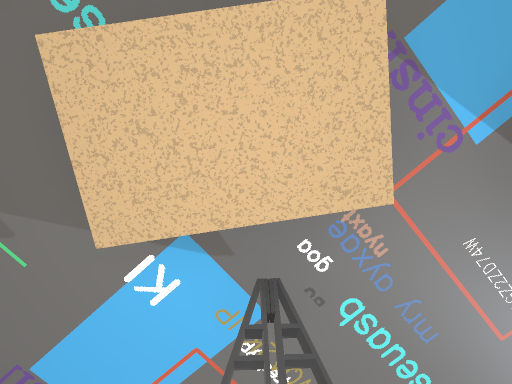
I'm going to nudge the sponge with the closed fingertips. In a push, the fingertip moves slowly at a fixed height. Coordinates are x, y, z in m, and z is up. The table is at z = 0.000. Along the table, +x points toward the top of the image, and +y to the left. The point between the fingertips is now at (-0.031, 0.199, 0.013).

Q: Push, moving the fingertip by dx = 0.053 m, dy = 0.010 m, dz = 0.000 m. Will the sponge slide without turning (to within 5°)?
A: Yes.

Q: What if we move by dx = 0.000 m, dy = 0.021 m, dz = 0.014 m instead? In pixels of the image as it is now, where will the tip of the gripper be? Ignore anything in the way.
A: (217, 304)

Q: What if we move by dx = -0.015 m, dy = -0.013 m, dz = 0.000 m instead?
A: (295, 311)

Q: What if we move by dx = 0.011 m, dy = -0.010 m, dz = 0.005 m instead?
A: (292, 266)
